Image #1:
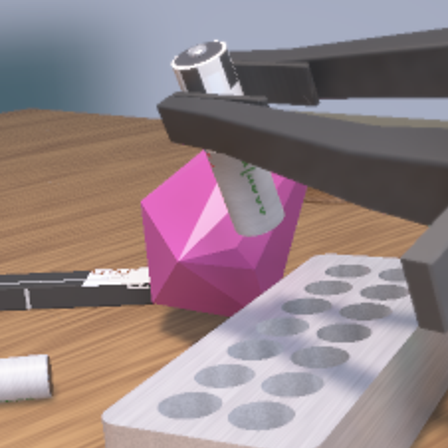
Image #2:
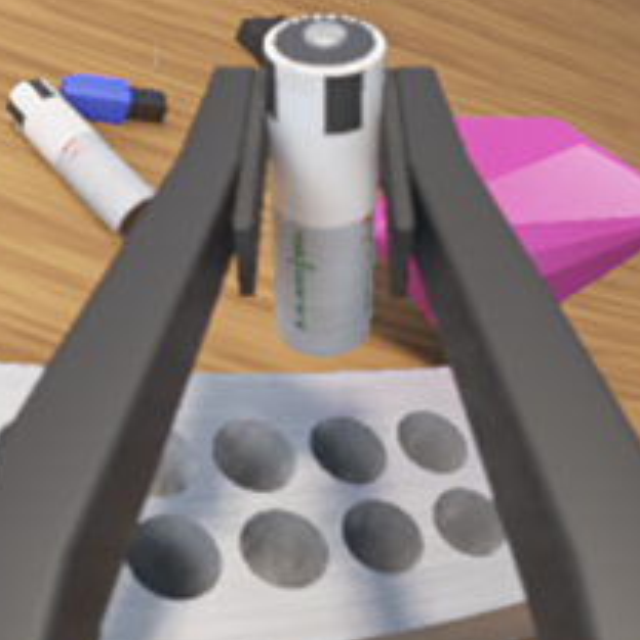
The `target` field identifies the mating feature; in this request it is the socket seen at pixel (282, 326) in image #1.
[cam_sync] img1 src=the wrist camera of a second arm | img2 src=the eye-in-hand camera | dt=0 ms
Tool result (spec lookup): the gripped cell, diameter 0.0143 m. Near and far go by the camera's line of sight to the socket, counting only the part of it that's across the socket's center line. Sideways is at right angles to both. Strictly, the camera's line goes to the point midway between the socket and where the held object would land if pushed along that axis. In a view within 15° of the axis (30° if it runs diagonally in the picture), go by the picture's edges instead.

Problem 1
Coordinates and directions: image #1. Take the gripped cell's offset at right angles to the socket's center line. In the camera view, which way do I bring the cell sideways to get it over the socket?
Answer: To the right
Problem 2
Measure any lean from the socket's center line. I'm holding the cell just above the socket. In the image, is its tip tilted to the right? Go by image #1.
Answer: Yes
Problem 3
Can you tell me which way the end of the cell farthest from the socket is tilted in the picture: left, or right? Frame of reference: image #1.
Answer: Left
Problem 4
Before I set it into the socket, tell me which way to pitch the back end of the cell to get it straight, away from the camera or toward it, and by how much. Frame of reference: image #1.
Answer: Away from the camera by 16°
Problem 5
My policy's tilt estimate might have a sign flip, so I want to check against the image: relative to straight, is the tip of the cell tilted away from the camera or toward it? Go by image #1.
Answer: The tip is tilted away from the camera.
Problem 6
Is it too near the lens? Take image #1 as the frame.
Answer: No
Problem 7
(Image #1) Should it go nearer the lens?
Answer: Yes
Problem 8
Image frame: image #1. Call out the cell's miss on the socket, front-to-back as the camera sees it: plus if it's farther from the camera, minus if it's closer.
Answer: +5.0 mm
